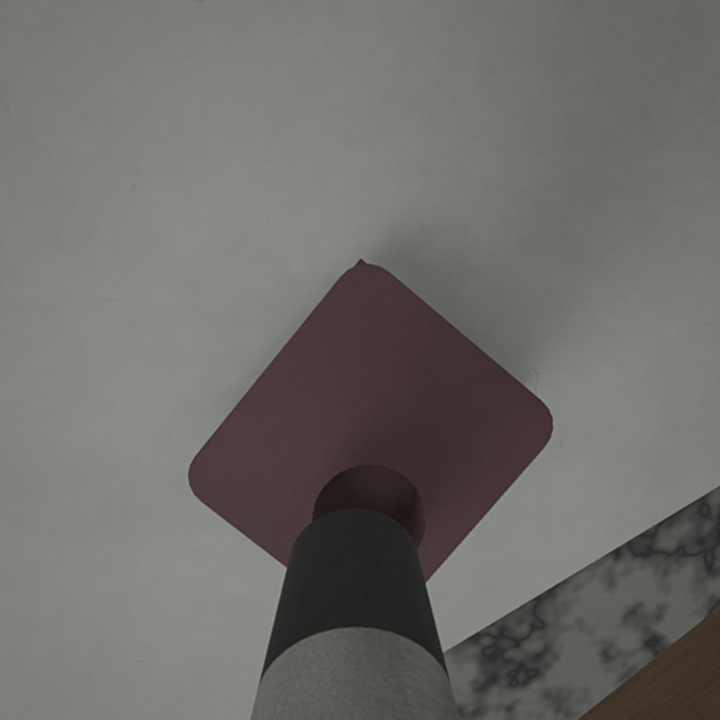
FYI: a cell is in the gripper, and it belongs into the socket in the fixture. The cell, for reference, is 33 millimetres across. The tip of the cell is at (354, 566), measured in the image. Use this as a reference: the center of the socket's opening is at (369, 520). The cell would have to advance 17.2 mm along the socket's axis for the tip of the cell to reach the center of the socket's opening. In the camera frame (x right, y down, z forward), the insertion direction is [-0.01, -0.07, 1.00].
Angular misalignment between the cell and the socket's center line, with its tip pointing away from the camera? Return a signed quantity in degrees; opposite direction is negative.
-6.4
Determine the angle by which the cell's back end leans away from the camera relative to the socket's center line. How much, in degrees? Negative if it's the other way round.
6.4
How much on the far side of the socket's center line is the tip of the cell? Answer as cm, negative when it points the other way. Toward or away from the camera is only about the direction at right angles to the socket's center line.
0.3
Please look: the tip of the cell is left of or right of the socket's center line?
Left
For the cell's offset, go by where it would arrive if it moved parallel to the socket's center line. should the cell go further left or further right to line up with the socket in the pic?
further right
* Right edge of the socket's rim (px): (426, 518)
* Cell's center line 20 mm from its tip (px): (354, 642)
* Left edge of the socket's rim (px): (312, 521)
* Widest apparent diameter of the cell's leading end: 130 px
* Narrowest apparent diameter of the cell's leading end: 113 px
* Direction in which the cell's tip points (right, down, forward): [-0.02, -0.18, 0.98]
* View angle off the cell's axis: 40.7°
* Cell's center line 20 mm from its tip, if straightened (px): (353, 632)
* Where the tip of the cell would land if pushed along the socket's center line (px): (354, 529)
